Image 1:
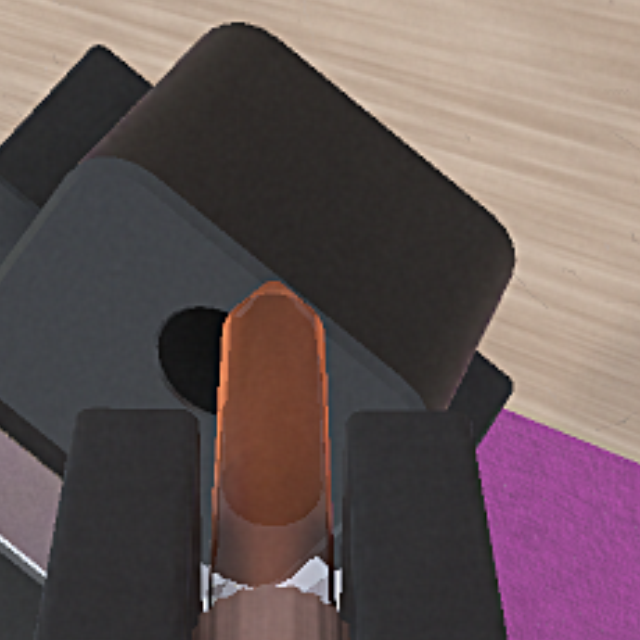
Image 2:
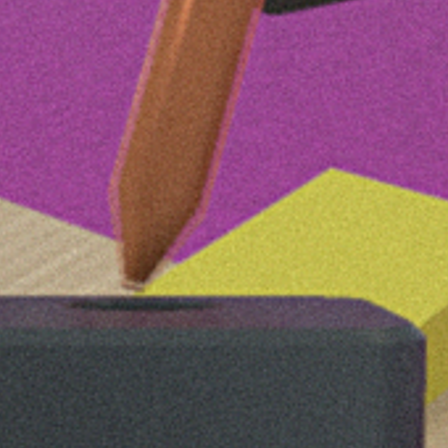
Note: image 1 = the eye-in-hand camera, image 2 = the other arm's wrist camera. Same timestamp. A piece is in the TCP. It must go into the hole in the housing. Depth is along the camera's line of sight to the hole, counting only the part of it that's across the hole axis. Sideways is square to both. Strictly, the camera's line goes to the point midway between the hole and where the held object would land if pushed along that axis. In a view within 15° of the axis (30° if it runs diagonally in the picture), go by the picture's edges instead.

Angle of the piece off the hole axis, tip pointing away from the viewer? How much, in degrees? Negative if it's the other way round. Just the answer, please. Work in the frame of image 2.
-14.6
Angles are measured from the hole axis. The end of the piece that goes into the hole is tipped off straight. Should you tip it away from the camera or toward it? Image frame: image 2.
away
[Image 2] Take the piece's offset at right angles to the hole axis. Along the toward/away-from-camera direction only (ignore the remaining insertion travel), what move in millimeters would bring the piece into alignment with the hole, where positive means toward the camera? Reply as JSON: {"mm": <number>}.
{"mm": 12}
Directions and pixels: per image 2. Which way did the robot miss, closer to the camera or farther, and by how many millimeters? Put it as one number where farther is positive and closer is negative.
+12 mm
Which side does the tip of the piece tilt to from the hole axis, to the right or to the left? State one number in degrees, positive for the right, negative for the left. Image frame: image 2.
-15.2
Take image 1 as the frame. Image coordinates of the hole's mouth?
(215, 365)
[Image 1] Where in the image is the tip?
(273, 291)
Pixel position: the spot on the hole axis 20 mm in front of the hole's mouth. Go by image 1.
(131, 486)
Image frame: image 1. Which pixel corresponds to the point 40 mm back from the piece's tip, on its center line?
(271, 560)
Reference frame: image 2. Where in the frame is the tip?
(132, 288)
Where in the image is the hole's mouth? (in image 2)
(141, 304)
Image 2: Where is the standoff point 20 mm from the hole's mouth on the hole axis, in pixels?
(141, 68)
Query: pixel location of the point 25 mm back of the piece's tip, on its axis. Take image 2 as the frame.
(201, 39)
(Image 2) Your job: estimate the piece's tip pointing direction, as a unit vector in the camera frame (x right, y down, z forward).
[-0.26, 0.95, -0.16]
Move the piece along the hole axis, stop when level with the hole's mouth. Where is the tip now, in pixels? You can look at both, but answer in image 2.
(132, 294)
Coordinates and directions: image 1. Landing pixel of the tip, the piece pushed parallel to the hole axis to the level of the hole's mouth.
(275, 288)
